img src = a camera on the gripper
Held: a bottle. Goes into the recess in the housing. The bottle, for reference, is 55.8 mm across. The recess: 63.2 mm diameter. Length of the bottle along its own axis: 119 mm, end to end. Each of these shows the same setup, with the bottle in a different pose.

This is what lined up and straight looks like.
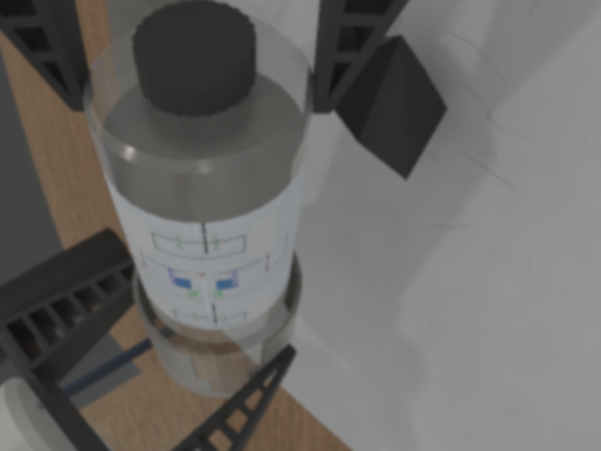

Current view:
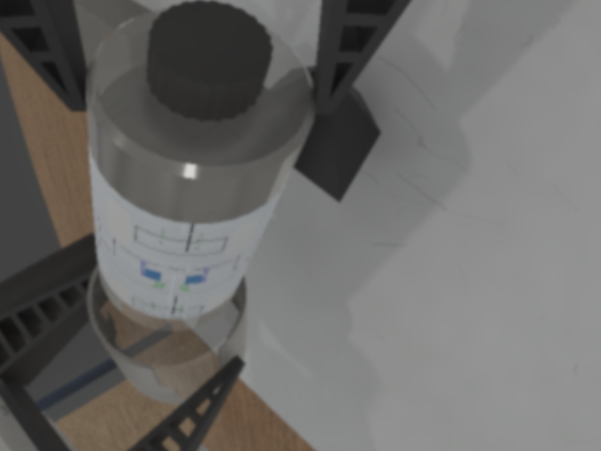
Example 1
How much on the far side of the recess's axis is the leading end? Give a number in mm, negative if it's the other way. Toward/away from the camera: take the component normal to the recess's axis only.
3.8
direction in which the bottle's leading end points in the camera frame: [-0.19, 0.53, 0.83]

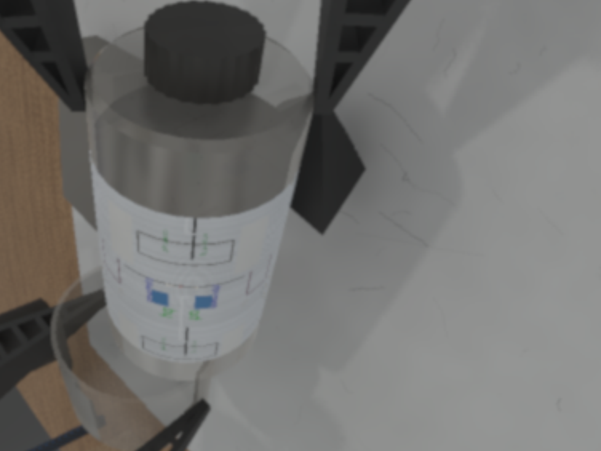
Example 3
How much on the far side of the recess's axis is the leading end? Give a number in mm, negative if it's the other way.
-4.0
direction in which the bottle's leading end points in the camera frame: [-0.11, 0.71, 0.70]

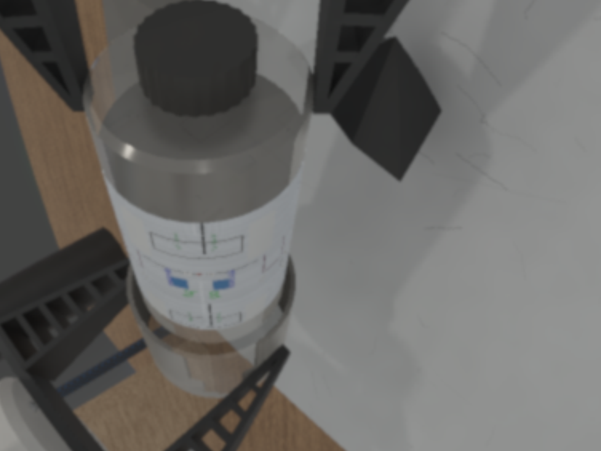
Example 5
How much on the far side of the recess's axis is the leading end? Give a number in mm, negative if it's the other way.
-0.1
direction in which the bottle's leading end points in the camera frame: [-0.01, 0.58, 0.82]

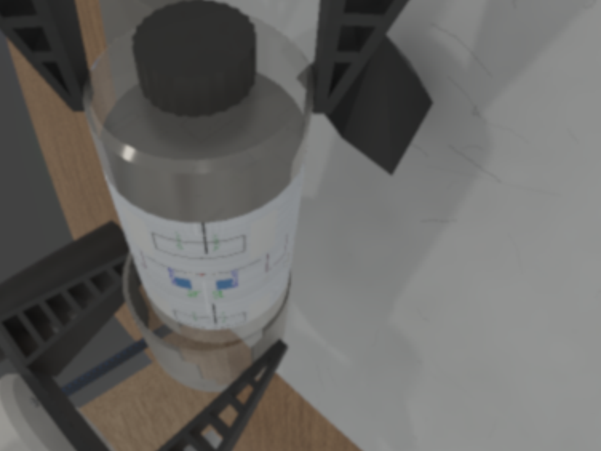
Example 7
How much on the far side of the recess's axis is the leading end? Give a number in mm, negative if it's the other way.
-2.5
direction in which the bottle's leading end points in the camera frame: [0.01, 0.58, 0.82]

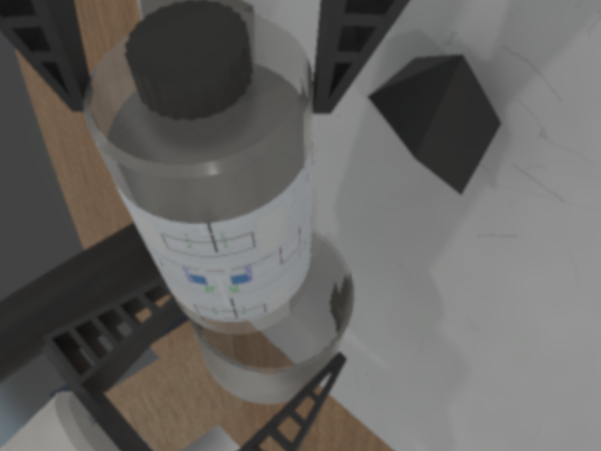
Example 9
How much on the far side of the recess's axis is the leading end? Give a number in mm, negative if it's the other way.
8.2
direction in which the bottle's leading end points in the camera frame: [0.09, 0.54, 0.83]

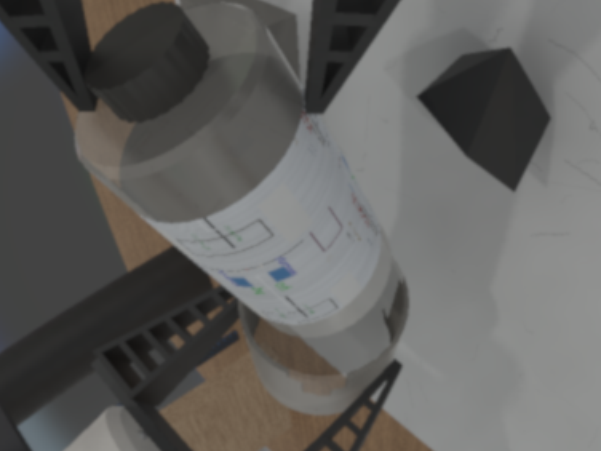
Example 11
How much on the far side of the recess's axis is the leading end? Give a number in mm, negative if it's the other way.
6.6
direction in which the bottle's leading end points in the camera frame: [0.46, 0.53, 0.71]

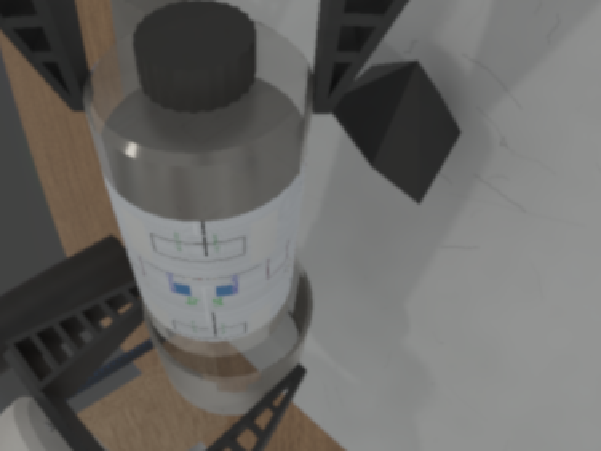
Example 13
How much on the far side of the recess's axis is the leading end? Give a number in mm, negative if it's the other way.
2.0
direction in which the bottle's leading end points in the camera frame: [0.01, 0.63, 0.78]
